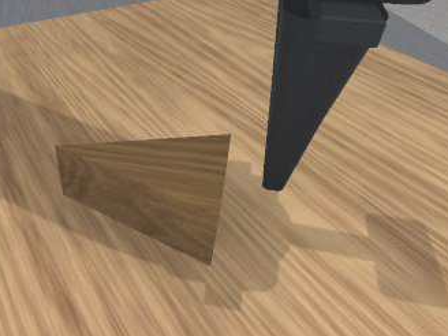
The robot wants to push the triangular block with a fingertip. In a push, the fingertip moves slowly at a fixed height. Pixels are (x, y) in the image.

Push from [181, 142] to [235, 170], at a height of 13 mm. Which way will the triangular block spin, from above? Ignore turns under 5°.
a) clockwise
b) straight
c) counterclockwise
a
